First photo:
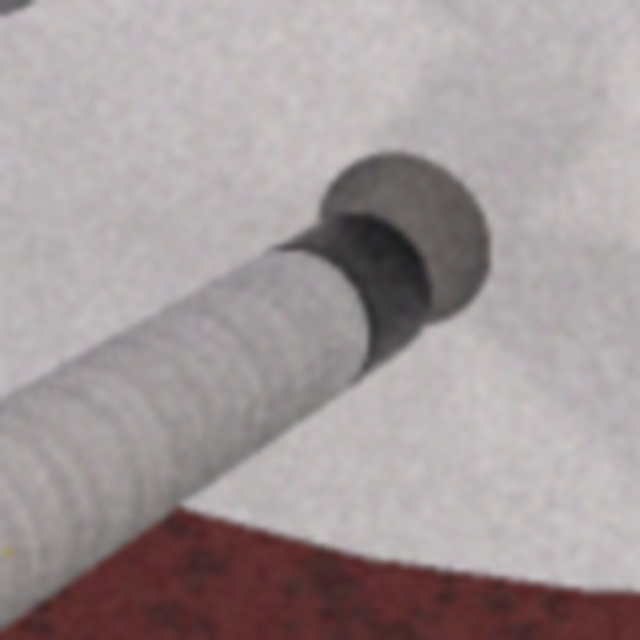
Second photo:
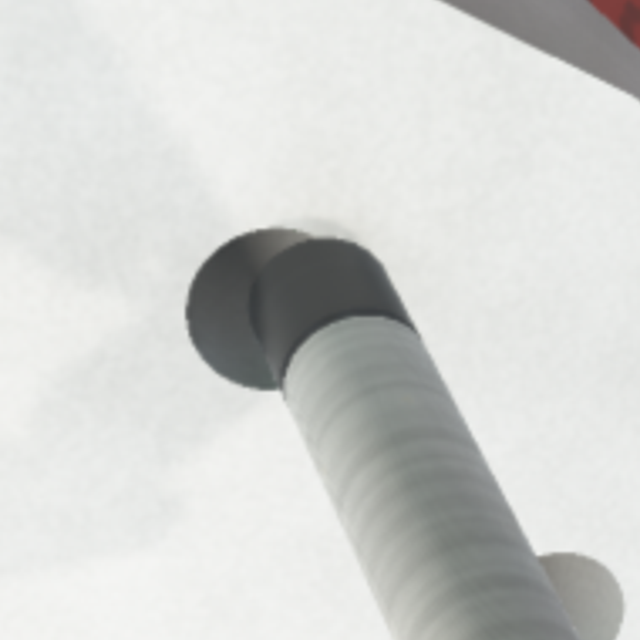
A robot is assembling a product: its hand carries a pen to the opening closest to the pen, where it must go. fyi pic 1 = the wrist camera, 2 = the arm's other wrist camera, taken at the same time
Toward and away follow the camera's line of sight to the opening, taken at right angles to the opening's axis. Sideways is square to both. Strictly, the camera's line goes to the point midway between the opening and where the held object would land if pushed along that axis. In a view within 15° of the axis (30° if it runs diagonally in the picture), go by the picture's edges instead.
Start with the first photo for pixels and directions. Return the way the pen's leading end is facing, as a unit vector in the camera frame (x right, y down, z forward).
[0.48, -0.34, 0.81]
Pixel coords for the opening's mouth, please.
(402, 240)
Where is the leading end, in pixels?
(366, 283)
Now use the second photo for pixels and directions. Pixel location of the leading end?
(317, 294)
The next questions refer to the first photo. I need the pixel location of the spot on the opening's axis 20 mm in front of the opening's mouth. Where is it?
(284, 364)
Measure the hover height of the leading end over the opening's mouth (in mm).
2 mm
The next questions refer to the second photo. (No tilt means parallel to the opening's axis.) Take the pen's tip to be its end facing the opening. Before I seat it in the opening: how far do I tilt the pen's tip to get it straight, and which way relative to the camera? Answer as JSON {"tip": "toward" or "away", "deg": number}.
{"tip": "away", "deg": 7}
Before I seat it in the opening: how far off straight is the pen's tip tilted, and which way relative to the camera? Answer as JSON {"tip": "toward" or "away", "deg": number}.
{"tip": "toward", "deg": 7}
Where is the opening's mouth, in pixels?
(273, 310)
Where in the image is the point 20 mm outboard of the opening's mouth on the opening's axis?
(347, 439)
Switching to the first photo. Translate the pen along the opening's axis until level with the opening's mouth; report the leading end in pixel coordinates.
(376, 273)
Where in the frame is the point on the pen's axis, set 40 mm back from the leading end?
(54, 477)
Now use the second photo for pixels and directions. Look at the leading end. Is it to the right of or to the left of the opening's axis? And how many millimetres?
Right, 3 mm
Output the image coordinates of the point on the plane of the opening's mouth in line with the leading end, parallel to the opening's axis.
(311, 284)
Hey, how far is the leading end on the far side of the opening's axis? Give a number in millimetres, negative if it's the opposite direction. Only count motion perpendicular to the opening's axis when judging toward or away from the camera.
0
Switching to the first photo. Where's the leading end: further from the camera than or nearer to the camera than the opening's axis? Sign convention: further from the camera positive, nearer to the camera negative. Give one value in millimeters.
+3
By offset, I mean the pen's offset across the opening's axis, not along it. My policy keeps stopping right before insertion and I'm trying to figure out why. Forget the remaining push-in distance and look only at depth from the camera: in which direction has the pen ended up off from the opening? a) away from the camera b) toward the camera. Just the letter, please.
a
